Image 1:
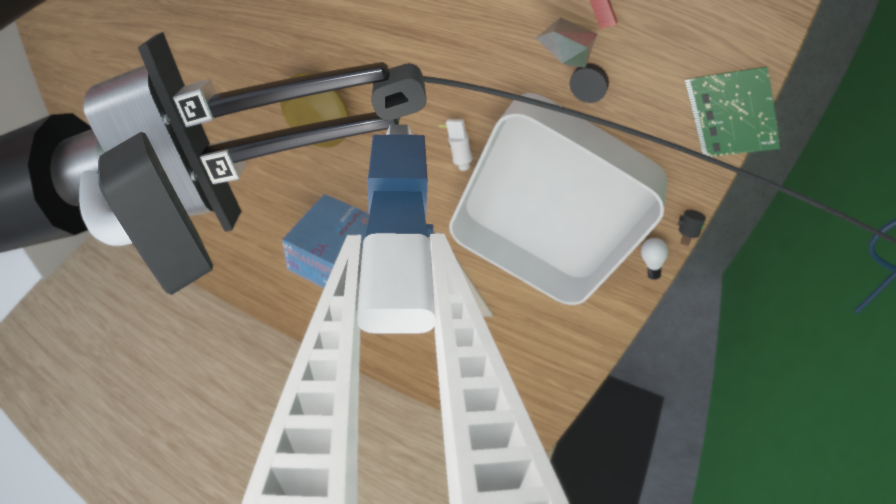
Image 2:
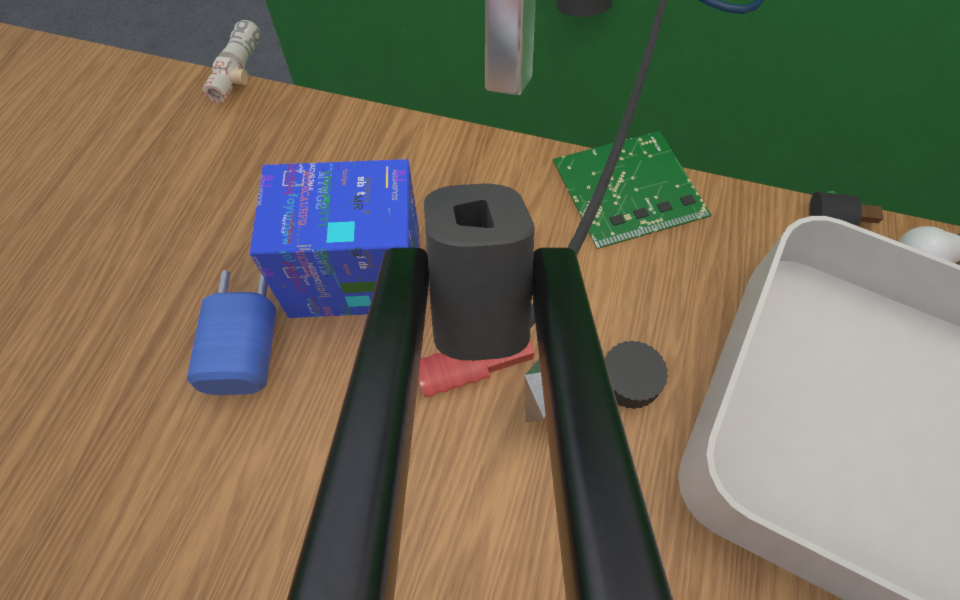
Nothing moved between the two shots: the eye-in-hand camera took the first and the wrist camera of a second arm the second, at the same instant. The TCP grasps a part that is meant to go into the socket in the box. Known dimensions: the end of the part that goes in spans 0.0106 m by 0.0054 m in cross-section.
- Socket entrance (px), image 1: (395, 99)
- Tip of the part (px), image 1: (399, 129)
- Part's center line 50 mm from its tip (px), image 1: (397, 201)
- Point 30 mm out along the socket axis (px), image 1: (394, 130)
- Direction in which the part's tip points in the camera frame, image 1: [-0.07, -0.67, 0.74]
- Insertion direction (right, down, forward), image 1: [-0.08, -0.65, 0.75]
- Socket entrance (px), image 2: (472, 214)
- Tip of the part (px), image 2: (508, 84)
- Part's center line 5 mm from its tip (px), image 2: (509, 47)
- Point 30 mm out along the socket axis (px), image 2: (468, 4)
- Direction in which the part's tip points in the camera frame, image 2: [0.00, 0.84, 0.55]
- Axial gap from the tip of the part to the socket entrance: 19.6 mm
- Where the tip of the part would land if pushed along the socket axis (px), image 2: (506, 212)
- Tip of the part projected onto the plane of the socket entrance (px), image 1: (399, 110)
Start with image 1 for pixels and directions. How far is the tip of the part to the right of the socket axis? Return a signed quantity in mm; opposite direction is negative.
1.8
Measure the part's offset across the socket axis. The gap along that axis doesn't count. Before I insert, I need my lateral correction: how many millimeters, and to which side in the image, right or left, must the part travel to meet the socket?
1.8 mm, left
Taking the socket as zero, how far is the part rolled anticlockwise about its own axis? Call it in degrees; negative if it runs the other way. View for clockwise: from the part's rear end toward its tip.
-20
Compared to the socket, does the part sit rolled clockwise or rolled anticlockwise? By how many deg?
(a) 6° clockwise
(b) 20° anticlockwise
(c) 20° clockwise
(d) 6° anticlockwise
c
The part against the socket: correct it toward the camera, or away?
toward the camera
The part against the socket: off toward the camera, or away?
away
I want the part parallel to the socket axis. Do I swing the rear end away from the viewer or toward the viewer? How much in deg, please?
Toward, 1°
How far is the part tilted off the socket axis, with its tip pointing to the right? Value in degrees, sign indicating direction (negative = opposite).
1
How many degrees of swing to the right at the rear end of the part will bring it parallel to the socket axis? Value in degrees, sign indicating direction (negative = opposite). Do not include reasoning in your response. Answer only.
1
